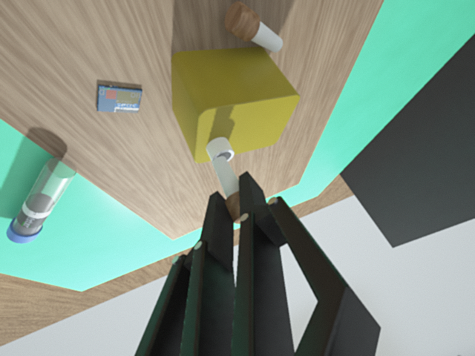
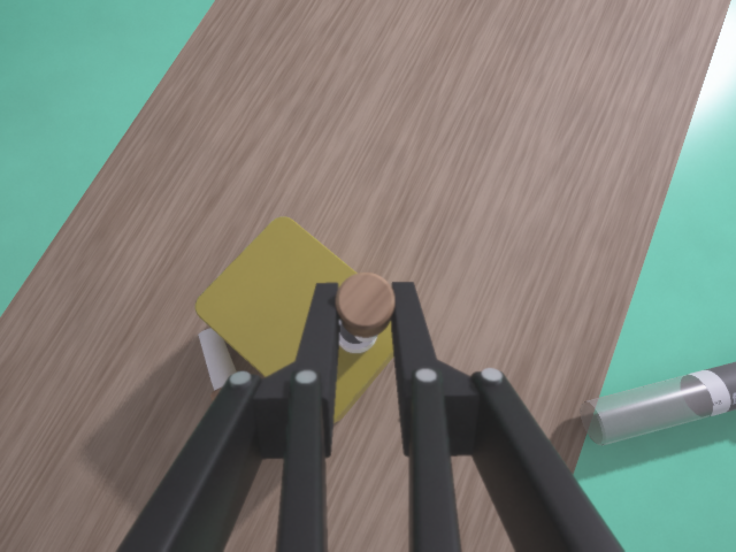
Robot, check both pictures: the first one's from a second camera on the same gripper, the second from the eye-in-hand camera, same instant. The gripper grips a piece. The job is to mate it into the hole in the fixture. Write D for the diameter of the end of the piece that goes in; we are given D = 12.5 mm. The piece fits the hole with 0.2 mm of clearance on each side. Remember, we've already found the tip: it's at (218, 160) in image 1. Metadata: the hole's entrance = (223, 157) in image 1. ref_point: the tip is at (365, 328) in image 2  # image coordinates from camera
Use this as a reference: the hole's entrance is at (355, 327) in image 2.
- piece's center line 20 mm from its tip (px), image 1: (230, 183)
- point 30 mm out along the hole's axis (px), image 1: (240, 192)
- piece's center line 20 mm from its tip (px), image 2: (365, 318)
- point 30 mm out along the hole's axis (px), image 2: (353, 312)
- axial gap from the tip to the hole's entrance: 0.0003 m
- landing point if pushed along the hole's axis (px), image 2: (365, 328)
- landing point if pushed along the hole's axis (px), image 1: (218, 160)

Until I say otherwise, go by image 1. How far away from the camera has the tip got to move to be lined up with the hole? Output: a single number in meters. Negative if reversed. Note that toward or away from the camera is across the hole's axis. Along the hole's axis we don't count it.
-0.0006

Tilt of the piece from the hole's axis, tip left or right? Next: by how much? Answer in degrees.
0°

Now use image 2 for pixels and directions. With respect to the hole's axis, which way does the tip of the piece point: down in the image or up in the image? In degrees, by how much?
1° down

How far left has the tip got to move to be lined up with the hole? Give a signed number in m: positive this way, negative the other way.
0.0039
